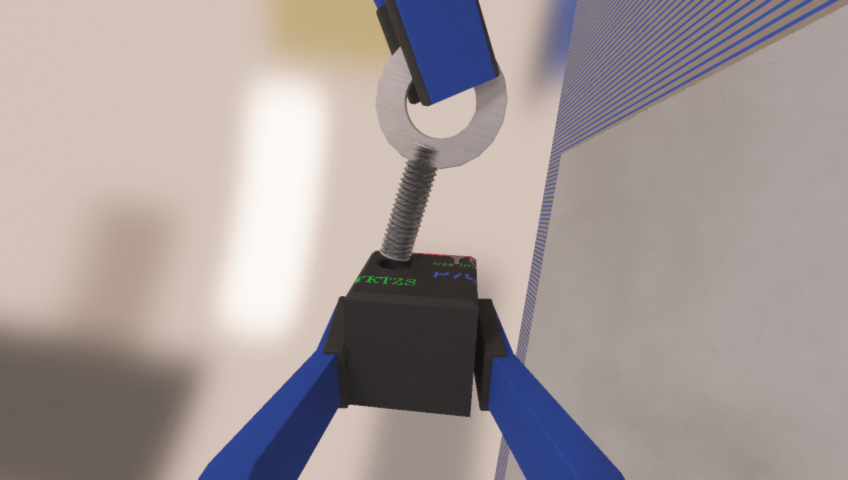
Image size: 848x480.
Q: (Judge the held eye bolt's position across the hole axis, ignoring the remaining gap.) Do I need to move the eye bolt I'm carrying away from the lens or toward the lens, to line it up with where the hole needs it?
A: I need to move it toward the lens.
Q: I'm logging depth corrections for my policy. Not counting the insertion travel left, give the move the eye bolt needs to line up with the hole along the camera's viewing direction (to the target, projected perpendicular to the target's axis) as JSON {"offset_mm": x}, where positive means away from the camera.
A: {"offset_mm": -2.0}
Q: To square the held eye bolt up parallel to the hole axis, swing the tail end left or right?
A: left
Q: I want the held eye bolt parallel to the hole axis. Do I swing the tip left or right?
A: right
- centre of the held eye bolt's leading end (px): (394, 255)
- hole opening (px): (395, 262)
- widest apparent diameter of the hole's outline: 34 px
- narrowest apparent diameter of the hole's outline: 12 px
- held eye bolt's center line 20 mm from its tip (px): (413, 193)
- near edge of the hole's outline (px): (395, 268)
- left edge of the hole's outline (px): (378, 262)
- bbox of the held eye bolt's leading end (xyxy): [379, 248, 409, 262]
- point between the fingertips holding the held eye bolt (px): (451, 91)
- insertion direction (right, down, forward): [-0.02, 0.95, 0.31]
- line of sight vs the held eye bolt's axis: 70°
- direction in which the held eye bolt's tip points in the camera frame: [-0.28, 0.91, 0.30]
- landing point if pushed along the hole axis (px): (394, 260)
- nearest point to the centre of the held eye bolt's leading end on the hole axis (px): (395, 257)
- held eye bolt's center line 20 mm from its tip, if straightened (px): (395, 190)
